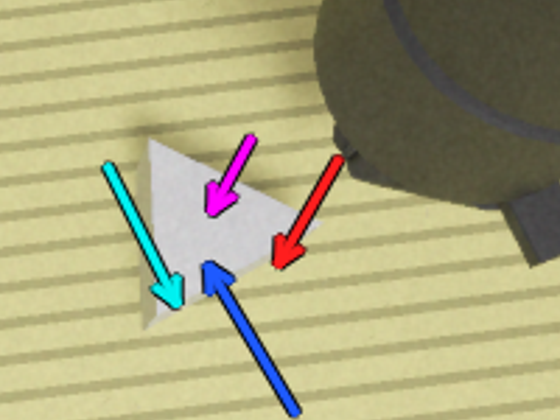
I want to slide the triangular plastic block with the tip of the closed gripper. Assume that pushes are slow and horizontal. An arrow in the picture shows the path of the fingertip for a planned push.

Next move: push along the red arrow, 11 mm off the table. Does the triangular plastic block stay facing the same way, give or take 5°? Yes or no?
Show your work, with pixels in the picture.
The push goes from (338, 159) to (278, 263).
In the picture, it goes mostly down.
The center of mass is at (199, 237). Projected to the push's height, it's at (194, 243).
The push's line passes right of the center of mass.
Pushing down, right of the center of mass, turns it clockwise.
Answer: No
